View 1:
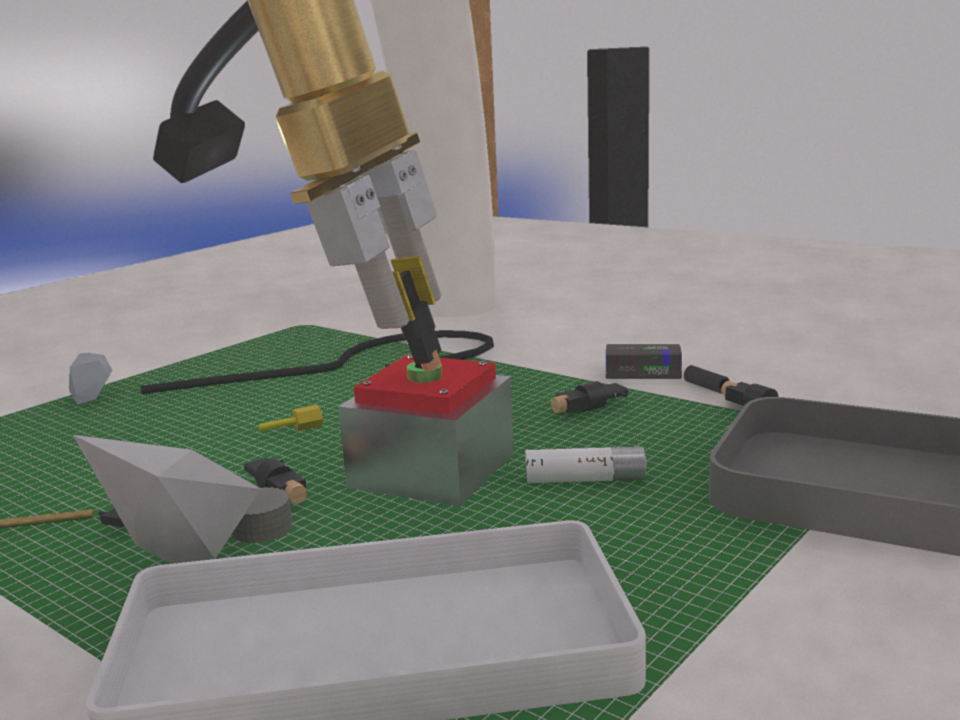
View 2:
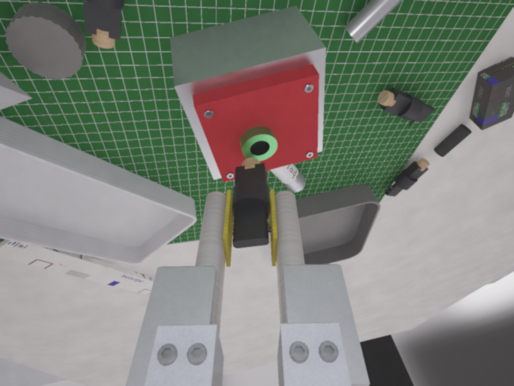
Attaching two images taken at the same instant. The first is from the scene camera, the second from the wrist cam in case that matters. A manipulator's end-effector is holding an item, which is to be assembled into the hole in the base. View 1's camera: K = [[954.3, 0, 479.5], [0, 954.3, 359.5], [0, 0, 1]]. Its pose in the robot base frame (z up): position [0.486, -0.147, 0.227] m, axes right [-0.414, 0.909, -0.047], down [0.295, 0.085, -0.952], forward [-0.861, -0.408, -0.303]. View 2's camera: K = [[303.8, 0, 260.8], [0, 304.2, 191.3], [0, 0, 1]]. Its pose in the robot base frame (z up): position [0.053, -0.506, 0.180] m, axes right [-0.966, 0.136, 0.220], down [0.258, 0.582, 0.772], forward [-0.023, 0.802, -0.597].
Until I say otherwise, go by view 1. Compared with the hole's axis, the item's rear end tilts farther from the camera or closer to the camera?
Closer
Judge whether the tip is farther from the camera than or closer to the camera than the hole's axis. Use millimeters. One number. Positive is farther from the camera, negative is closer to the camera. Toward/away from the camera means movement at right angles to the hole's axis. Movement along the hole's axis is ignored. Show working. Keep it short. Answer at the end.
View 1: tip at (431, 366), hole at (424, 365)
View 2: tip at (251, 164), hole at (260, 148)
Let g be the gap along the axis, d the offset away from view 1's camera, and s the offset to the right in view 1
s ≈ 4.2 mm
In view 1 it looks -0.8 mm out along the axis: 0.95 g + 0.31 d = -0.8
In view 2 it looks -7.2 mm across the axis (right is positive): 0.91 d + 0.41 s = -7.2
Solving: g = 2.4 mm, d = -9.8 mm
Answer: -9.8
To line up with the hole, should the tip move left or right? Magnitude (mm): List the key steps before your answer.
Tip at (431, 366), hole at (424, 365)
Gap along the axis ≈ 2.3 mm
Pushed straight in, it lands at (432, 370)
Its miss has a component of 7.6 px right
Scale that way ≈ 1.82 px/mm
Offset = 7.6 / 1.82 = 4.2 mm
Answer: Left, 4.2 mm
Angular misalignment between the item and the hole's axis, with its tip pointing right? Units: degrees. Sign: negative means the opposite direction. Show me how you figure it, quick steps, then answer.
Tip at (431, 366)
50 mm back along its center line: (402, 282)
If it were straight, that would be at (426, 276)
The difference has a component of 23.8 px left
At about 1.91 px/mm, that's 23.8 / 1.91 = 12.5 mm
Its rear end leans asin(12.5 / 50) = 14° that way, so its tip points right
Answer: +14
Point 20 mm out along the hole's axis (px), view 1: (421, 331)
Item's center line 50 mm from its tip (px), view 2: (250, 236)
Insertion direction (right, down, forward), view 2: [-0.22, -0.77, 0.60]
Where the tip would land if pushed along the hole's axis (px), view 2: (250, 161)
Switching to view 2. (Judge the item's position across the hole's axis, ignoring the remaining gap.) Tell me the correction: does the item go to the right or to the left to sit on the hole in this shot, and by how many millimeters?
To the right, 7.0 millimeters
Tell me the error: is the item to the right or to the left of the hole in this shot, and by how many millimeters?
To the left, 7.0 millimeters
